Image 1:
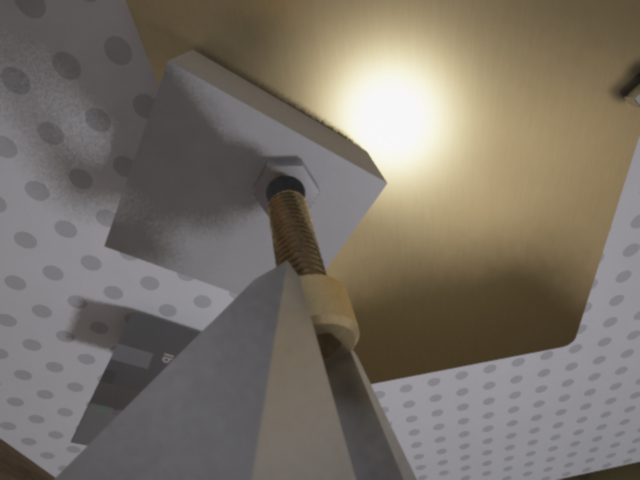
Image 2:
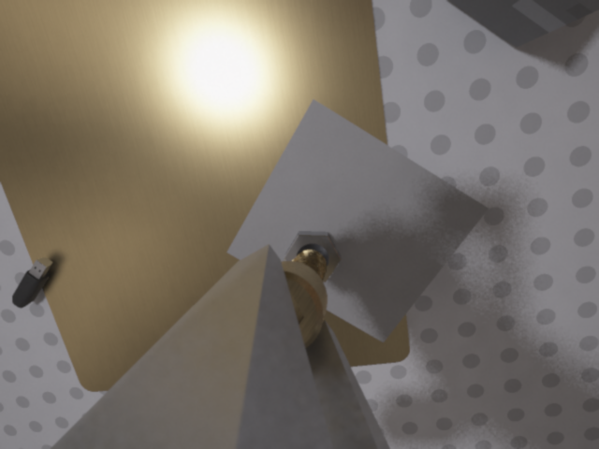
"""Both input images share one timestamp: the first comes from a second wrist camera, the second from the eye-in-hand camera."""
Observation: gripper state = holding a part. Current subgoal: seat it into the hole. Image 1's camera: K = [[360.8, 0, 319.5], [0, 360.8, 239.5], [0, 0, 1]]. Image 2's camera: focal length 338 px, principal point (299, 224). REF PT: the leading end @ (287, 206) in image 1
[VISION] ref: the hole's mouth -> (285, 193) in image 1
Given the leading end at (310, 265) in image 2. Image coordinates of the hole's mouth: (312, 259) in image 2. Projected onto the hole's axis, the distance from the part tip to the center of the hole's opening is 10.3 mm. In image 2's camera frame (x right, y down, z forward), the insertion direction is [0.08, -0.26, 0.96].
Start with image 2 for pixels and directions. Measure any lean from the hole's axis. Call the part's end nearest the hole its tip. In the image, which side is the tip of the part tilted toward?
Right
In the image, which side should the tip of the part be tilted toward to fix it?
Left
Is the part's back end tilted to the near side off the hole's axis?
yes
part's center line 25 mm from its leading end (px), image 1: (296, 248)
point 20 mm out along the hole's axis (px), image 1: (286, 216)
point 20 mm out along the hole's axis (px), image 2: (310, 275)
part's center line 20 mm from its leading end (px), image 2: (303, 276)
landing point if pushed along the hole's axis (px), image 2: (311, 258)
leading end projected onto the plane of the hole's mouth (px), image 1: (287, 195)
